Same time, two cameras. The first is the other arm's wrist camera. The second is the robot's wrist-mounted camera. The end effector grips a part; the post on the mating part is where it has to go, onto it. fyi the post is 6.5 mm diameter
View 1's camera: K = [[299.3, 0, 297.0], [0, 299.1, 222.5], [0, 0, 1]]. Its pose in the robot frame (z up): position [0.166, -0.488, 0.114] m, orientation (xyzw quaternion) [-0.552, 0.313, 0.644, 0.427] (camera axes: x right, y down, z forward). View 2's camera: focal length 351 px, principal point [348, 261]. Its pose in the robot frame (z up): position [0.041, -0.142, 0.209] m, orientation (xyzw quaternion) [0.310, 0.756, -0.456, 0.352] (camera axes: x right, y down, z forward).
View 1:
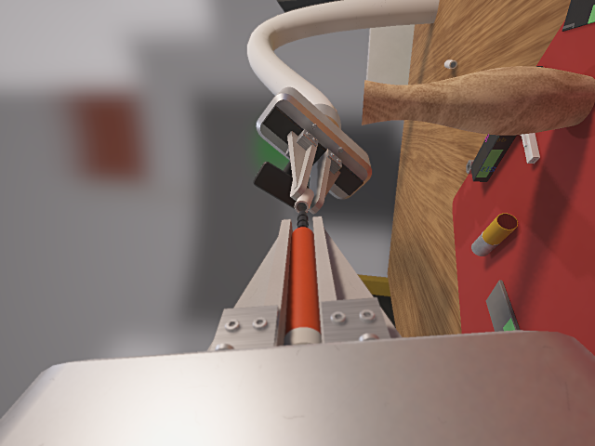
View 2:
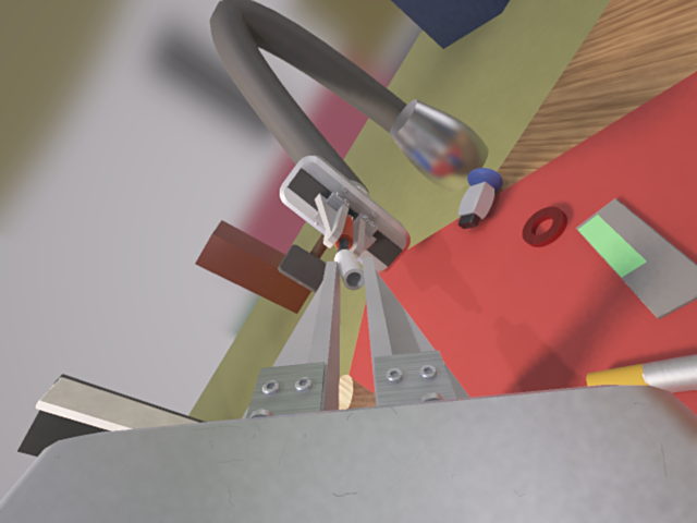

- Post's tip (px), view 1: [302, 214]
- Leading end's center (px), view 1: [301, 207]
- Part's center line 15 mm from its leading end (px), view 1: [304, 200]
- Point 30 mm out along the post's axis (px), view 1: [302, 196]
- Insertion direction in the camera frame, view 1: [-0.01, 0.44, -0.90]
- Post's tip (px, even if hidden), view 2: [342, 254]
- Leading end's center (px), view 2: [344, 258]
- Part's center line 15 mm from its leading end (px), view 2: [349, 268]
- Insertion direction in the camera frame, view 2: [0.01, -0.29, 0.96]
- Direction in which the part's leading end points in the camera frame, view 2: [-0.15, -0.32, 0.94]
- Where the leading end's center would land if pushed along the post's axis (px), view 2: [345, 248]
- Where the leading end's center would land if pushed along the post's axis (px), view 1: [301, 220]
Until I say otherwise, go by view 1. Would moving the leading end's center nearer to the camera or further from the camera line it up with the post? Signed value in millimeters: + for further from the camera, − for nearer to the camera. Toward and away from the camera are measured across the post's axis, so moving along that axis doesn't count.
-4
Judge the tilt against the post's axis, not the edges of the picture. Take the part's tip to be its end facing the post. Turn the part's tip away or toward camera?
away
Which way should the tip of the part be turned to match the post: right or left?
Right
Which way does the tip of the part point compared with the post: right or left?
Left
